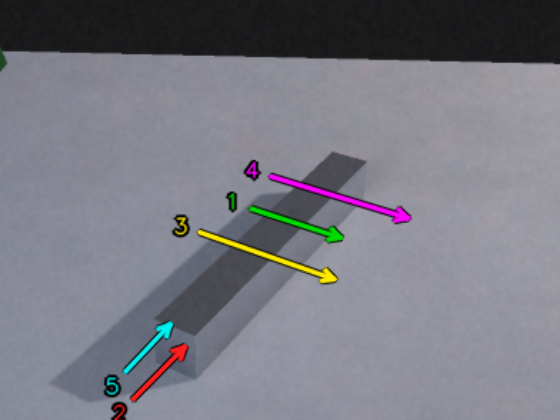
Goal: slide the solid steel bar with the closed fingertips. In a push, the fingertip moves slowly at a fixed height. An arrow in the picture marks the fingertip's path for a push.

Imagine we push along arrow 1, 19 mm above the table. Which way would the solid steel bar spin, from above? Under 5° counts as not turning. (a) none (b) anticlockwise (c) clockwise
c
